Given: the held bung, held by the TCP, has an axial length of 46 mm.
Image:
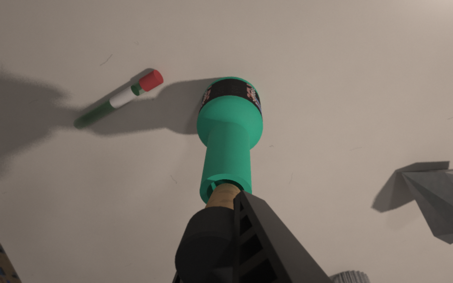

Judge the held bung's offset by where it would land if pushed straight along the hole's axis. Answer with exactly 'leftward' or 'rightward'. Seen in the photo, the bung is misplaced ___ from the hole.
rightward
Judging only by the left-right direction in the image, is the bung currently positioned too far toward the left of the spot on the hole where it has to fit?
No
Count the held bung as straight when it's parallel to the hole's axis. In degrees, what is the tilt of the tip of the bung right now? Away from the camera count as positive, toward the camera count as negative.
+18°
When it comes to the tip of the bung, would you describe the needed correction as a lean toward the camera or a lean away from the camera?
Toward
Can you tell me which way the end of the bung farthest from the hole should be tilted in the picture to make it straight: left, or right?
Right
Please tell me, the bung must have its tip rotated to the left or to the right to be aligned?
To the left.
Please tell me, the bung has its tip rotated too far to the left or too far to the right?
Too far to the right.
